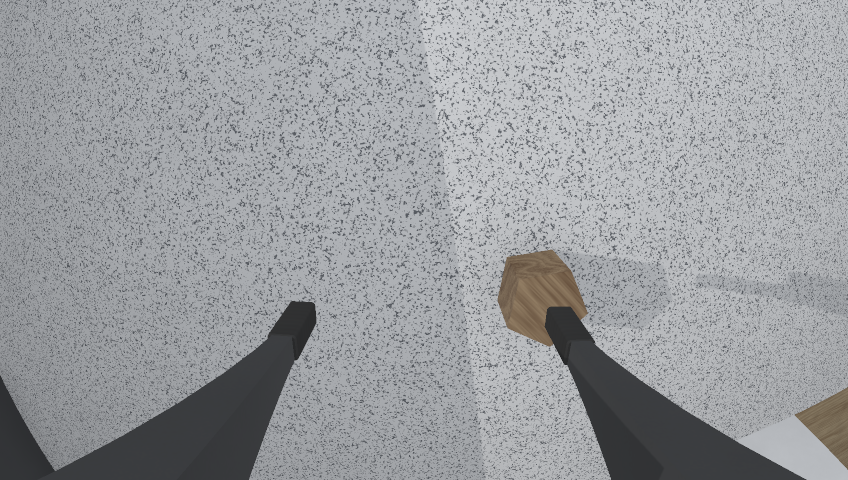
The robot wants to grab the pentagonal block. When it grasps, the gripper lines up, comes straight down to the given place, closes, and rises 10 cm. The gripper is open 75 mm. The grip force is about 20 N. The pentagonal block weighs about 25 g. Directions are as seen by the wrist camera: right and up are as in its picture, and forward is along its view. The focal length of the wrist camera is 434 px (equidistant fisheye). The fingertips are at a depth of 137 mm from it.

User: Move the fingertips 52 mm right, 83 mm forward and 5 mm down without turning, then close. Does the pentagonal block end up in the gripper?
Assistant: Yes
